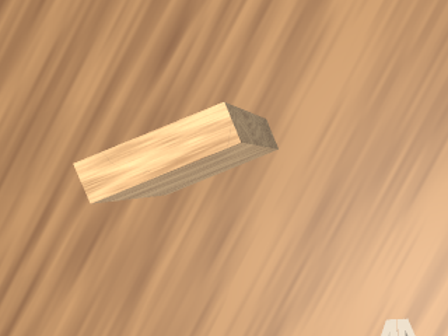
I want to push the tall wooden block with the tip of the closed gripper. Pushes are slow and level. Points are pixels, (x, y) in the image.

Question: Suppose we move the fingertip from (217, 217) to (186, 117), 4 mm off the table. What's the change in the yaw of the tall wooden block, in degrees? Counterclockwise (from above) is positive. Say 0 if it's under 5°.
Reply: -52
